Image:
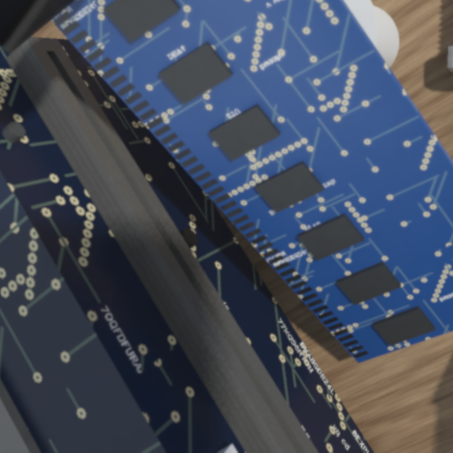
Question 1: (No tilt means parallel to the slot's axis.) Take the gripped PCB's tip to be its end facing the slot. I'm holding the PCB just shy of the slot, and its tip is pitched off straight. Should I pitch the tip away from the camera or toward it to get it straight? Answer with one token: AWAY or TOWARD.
TOWARD

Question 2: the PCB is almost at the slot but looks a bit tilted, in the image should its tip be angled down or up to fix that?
its tip should be angled down.

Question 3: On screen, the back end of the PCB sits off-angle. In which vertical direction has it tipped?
Down

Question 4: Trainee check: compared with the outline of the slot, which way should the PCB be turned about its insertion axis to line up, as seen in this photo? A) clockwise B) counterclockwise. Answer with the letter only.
A

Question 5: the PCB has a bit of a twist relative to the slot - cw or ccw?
ccw

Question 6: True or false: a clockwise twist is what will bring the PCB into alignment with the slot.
True

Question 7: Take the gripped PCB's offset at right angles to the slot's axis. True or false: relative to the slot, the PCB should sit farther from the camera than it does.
False

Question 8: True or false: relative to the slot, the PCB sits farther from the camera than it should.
True
